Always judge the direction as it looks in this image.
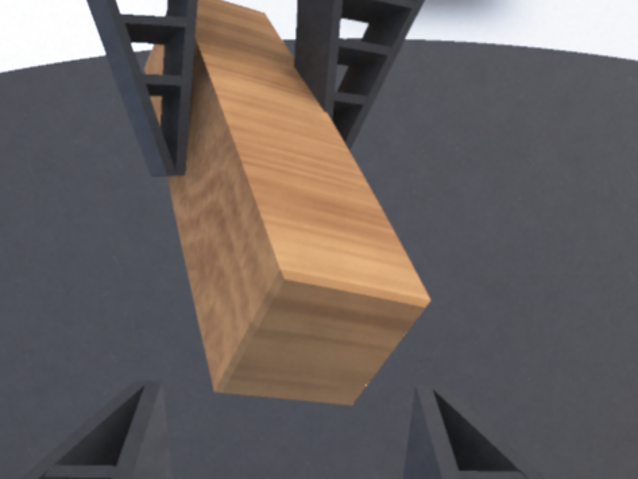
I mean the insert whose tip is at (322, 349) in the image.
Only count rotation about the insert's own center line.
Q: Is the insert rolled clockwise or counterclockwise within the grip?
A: Clockwise
